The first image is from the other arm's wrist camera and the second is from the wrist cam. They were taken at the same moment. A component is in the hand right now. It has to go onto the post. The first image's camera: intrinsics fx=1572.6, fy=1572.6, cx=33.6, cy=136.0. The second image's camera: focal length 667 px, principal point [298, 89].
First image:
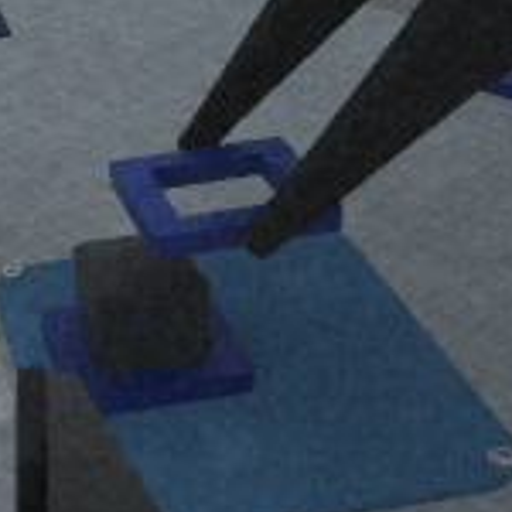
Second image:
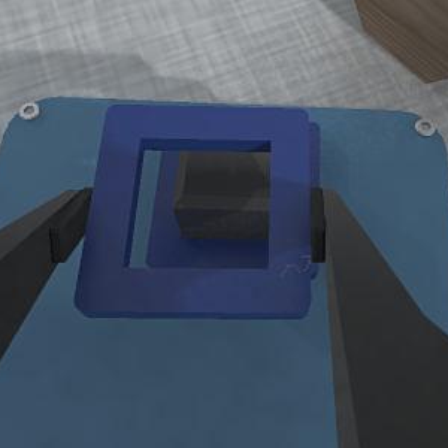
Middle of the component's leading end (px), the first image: [222, 206]
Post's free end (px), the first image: [138, 255]
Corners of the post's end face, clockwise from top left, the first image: [82, 242], [172, 229], [196, 270], [101, 284]
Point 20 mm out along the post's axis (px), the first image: [132, 166]
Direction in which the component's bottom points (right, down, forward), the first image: [0.08, 0.92, 0.38]
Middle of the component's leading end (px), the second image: [203, 211]
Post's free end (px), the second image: [235, 152]
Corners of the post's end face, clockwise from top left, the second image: [193, 110], [283, 114], [279, 198], [182, 194]
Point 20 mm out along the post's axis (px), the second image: [230, 103]
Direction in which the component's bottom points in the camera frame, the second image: [-0.05, 0.52, 0.85]
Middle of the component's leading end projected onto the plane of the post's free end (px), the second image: [207, 231]
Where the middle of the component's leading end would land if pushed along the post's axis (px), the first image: [223, 252]

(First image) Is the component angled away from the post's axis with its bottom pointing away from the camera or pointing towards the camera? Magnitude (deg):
0°

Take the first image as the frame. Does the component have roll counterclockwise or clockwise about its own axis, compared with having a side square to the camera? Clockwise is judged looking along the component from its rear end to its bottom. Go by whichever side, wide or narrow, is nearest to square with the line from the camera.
Counterclockwise

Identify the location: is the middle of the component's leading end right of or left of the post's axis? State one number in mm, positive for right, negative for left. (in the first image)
17.3

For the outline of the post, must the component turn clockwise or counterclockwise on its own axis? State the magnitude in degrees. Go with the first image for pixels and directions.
Clockwise, 1°

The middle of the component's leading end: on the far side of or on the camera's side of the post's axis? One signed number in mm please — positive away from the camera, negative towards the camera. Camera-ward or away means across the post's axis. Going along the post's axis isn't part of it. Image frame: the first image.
-0.1
